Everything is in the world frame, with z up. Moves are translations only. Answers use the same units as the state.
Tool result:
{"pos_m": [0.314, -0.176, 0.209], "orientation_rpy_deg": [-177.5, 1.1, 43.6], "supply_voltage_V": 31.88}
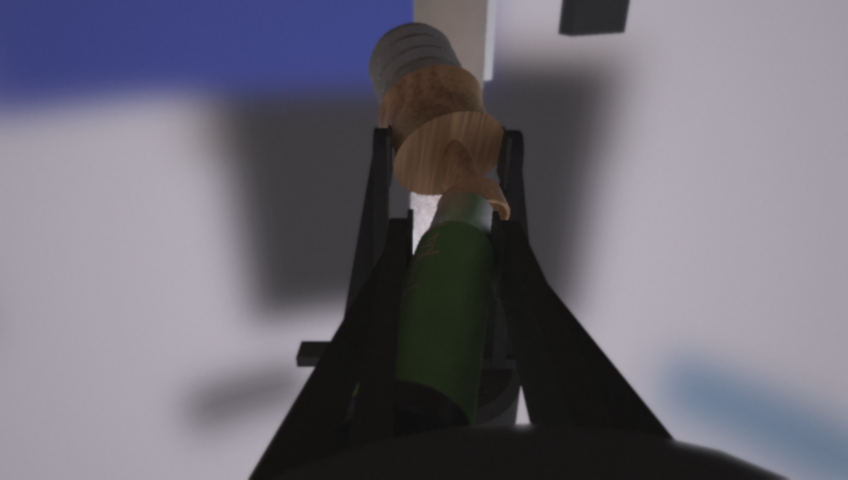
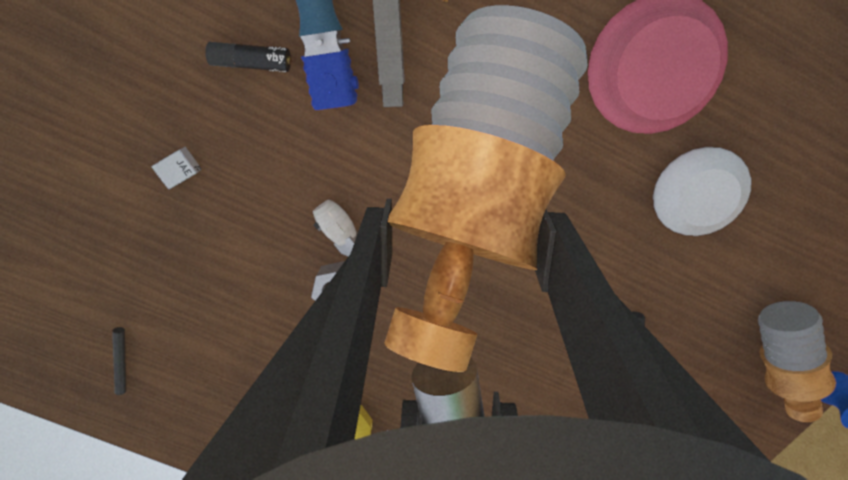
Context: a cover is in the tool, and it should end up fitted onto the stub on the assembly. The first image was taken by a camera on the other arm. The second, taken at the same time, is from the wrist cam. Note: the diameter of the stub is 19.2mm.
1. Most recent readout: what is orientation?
[-177.5, 1.1, 43.6]
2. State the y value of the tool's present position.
-0.176
